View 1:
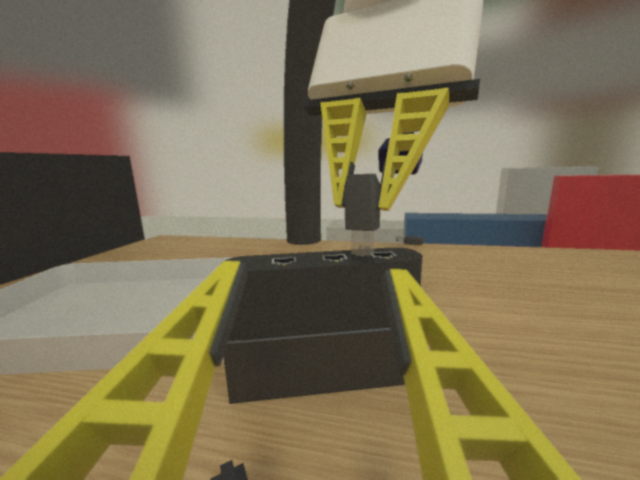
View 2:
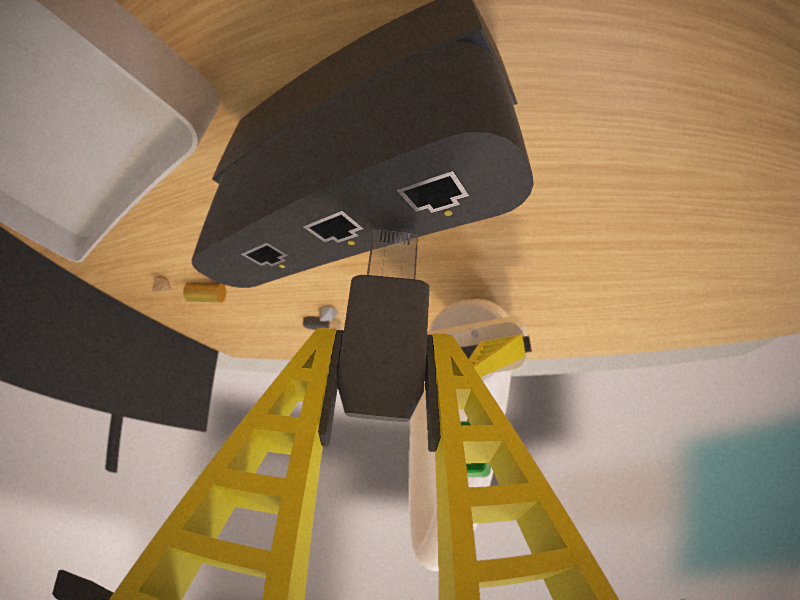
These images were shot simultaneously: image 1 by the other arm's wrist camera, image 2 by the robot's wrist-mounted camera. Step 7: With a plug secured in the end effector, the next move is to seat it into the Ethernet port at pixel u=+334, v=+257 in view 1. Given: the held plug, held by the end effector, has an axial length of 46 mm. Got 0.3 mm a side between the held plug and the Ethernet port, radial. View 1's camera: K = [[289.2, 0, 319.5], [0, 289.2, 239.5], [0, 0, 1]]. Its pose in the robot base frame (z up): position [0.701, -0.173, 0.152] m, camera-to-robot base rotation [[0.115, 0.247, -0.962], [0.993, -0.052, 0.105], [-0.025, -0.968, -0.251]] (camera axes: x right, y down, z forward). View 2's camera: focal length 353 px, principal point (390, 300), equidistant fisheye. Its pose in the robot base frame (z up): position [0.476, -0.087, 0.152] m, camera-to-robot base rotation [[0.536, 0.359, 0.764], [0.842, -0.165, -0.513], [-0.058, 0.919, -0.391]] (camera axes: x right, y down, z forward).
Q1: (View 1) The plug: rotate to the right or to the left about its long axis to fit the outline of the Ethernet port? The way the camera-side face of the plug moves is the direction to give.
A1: right
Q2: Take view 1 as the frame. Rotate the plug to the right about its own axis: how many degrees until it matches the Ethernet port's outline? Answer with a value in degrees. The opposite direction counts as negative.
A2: 34
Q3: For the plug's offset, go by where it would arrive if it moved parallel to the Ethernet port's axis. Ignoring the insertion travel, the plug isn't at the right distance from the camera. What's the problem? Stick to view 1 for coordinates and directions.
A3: It's too close to the camera.
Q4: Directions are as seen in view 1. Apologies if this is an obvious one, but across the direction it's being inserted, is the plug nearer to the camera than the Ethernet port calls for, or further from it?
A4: nearer
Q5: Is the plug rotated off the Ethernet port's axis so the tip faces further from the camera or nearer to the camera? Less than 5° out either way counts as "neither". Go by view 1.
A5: neither
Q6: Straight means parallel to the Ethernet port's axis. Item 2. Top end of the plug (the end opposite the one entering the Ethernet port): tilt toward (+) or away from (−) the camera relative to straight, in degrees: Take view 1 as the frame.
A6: -2°
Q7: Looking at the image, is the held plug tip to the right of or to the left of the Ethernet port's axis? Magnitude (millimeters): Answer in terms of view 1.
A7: 16.9 mm right
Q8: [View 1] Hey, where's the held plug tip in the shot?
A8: (362, 253)
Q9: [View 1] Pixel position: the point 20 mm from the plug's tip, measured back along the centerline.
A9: (362, 220)
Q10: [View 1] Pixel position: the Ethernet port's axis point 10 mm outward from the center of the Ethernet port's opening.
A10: (334, 241)
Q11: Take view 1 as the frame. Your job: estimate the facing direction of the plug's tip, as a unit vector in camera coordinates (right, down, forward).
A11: [0.04, 0.98, 0.21]
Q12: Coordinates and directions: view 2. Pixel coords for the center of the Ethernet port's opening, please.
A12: (332, 227)
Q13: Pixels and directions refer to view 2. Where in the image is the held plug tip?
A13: (395, 238)
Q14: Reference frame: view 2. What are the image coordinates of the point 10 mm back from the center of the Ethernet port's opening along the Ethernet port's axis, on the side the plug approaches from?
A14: (327, 258)
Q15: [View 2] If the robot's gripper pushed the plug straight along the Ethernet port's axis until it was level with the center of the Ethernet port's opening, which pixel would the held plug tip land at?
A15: (395, 226)
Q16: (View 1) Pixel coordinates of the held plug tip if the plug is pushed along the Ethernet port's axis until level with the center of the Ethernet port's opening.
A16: (362, 259)
